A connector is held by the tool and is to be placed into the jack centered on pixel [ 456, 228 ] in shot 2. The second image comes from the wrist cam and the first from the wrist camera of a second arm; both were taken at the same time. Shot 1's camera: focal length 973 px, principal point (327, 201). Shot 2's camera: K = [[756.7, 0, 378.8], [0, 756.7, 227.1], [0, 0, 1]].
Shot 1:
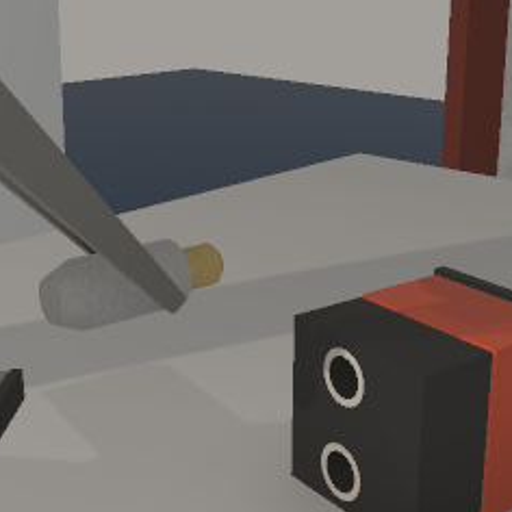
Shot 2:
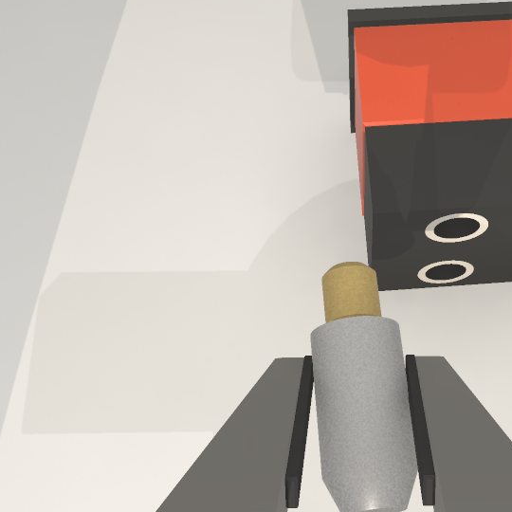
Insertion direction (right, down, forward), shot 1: [0.77, -0.14, 0.63]
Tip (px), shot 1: (214, 262)
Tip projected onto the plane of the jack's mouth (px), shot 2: (341, 177)

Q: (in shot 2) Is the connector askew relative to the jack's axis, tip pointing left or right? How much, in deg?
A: Left, 2°

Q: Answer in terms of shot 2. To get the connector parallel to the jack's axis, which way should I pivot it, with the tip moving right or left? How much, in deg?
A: Right, 2°

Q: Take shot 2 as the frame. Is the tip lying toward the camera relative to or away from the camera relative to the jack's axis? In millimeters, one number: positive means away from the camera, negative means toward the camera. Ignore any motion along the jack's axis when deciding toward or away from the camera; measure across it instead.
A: -32.6

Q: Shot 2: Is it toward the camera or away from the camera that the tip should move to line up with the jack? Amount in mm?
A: Away, 32.6 mm
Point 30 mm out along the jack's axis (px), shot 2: (472, 337)
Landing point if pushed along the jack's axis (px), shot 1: (279, 248)
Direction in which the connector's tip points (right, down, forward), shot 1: [0.74, -0.15, 0.65]
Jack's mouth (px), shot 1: (343, 377)
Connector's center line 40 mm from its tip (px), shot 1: (83, 293)
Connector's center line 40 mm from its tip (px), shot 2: (369, 462)
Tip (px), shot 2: (348, 269)
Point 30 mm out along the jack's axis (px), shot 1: (255, 407)
